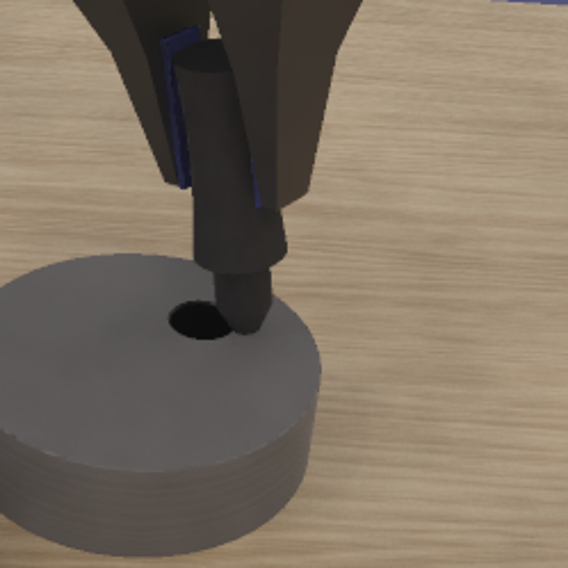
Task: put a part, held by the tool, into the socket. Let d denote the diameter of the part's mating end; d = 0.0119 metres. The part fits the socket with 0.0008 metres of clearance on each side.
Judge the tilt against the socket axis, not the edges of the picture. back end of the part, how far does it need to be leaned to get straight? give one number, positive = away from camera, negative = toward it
-4.0°

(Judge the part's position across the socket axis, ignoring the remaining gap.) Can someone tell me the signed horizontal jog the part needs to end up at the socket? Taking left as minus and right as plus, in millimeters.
-9.3 mm

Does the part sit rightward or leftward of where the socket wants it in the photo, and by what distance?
Rightward, 9.3 mm

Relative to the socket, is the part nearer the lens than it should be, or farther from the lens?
Nearer

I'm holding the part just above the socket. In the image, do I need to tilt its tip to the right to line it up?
No

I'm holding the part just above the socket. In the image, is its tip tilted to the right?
Yes
